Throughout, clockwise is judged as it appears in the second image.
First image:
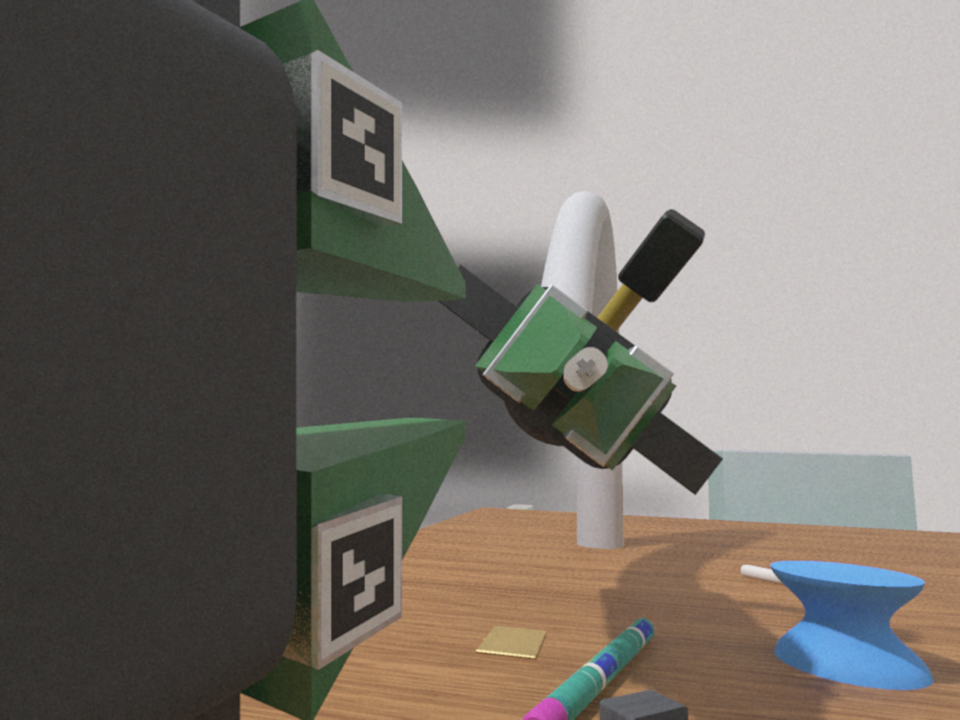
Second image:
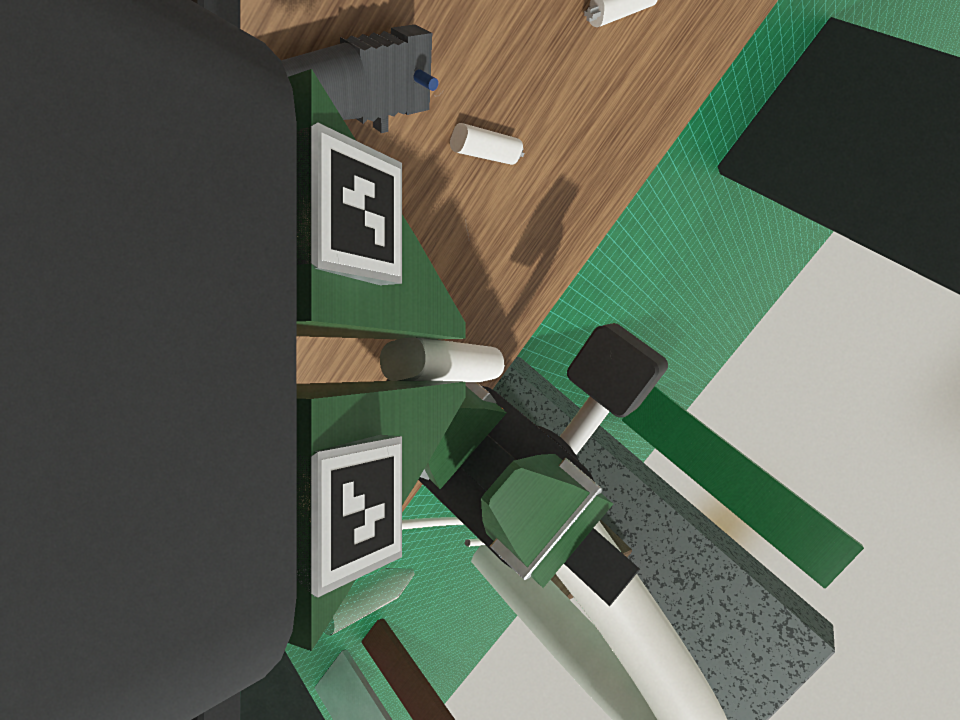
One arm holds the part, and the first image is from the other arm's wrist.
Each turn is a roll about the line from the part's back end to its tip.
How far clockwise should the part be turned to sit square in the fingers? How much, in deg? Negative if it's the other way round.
12
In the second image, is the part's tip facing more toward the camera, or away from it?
away
